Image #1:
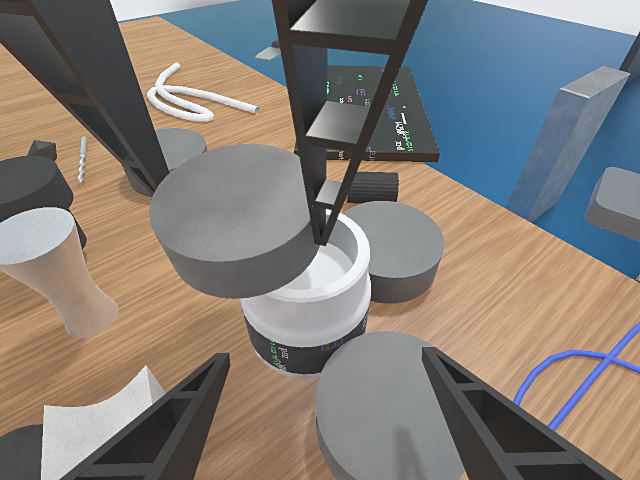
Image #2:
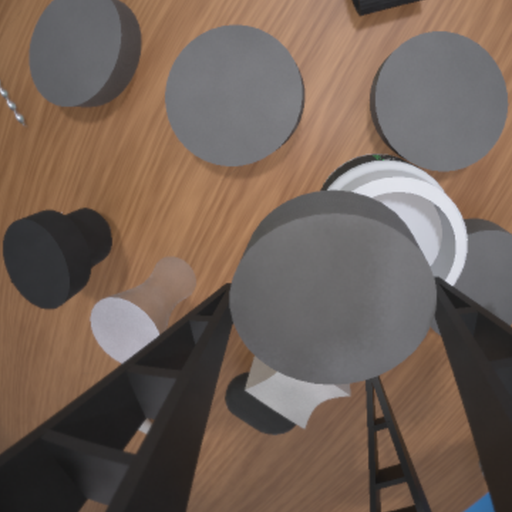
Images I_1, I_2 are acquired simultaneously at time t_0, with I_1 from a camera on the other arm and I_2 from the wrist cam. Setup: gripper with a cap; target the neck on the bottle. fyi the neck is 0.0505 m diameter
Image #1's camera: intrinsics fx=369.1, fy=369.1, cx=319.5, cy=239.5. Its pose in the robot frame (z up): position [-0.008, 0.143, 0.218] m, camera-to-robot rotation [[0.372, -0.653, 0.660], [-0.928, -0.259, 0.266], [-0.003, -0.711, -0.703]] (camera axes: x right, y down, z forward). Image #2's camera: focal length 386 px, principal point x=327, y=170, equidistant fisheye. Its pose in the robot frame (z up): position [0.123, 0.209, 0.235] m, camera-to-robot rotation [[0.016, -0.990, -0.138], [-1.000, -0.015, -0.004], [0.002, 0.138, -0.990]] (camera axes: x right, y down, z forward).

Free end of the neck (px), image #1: x=303, y=246
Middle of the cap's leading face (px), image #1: x=247, y=234
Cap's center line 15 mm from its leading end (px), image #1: x=239, y=205
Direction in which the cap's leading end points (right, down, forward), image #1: [0.03, 0.65, 0.76]
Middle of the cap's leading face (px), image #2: x=332, y=275
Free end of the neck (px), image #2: x=395, y=254
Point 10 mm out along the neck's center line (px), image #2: x=401, y=265
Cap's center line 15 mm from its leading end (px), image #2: x=333, y=300
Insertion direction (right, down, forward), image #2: [0.00, -0.14, 0.99]
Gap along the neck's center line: 4.1 mm
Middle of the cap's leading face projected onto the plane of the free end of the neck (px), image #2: x=332, y=270
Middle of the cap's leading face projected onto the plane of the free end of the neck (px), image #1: x=248, y=242
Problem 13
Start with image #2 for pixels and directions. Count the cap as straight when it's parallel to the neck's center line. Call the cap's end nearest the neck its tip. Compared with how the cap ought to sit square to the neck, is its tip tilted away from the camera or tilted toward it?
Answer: Toward it
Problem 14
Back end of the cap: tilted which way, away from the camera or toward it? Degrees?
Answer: Away from the camera, 5°
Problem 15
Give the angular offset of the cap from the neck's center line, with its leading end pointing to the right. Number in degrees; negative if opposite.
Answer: 1
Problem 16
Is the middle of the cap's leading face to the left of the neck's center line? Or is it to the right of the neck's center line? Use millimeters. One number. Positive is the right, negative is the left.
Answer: -21.3
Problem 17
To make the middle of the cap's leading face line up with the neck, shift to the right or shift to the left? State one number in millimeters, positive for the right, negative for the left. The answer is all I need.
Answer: 21.3
